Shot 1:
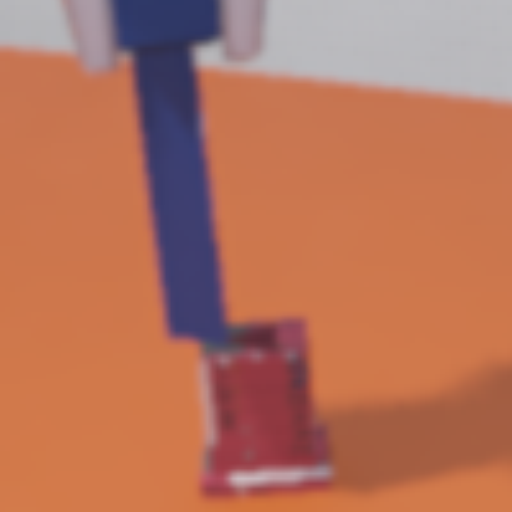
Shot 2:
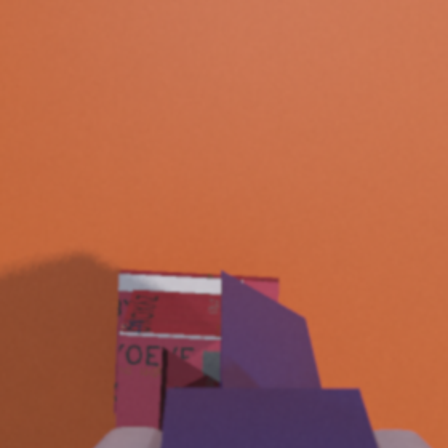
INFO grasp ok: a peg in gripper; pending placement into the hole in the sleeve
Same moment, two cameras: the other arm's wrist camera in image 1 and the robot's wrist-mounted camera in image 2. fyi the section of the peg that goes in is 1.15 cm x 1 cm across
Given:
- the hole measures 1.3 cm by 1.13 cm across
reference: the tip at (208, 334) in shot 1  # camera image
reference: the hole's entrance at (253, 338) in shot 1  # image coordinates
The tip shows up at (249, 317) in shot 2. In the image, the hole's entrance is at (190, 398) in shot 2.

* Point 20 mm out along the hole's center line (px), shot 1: (242, 227)
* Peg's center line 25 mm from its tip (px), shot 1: (189, 186)
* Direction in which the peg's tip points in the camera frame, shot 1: [0.09, 0.93, 0.35]
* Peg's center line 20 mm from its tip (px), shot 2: (253, 369)
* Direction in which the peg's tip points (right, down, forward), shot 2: [-0.04, -0.18, 0.98]
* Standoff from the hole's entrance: 6.6 mm
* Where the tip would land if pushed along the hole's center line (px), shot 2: (248, 303)
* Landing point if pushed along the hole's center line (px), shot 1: (212, 371)

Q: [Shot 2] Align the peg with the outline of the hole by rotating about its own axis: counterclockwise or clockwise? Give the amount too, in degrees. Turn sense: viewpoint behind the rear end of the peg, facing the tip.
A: Clockwise, 3 deg

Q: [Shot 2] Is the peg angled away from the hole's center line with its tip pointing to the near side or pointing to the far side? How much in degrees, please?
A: 0 deg

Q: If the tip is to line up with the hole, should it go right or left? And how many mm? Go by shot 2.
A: Left, 6.5 mm

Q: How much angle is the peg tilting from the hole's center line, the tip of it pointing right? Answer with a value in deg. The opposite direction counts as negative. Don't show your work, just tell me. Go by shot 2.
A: -1

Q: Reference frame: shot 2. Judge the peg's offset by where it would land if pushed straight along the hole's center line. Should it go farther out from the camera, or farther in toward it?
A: Farther out from the camera, 12.4 mm.

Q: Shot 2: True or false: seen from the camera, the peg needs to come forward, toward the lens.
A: False

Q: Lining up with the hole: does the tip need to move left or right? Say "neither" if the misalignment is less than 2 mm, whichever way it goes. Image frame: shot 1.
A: Right

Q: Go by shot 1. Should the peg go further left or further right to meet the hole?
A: right
